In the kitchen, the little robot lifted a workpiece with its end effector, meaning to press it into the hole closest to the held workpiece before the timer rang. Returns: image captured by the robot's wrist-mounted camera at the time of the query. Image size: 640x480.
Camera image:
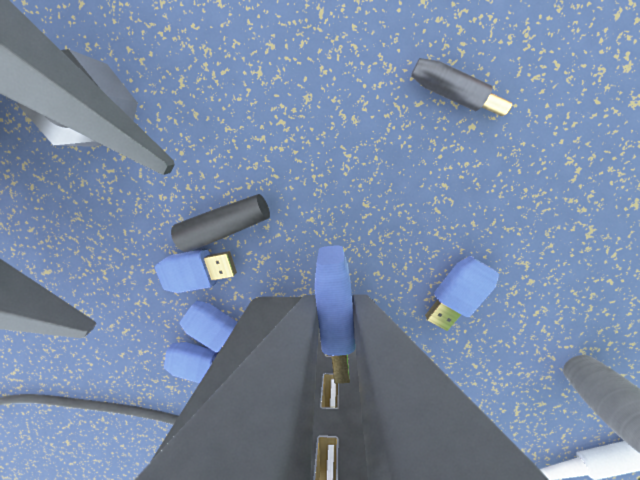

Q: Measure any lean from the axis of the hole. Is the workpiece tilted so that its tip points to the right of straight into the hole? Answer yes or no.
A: yes

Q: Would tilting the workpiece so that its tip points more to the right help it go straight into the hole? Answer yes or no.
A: no

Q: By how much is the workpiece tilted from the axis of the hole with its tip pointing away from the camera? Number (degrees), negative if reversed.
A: -1

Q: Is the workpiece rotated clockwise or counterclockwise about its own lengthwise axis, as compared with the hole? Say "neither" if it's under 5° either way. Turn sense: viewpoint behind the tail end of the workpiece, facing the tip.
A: neither
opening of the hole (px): x=330, y=389
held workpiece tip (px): x=341, y=368
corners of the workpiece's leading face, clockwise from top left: x=334, y=354, x=347, y=353, x=350, y=383, x=334, y=384
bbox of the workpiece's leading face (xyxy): [334, 353, 350, 384]
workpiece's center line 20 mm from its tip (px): x=336, y=310
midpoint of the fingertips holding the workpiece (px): x=335, y=302
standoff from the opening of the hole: 7.8 mm
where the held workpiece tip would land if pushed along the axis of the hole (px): x=341, y=388
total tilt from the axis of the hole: 4°
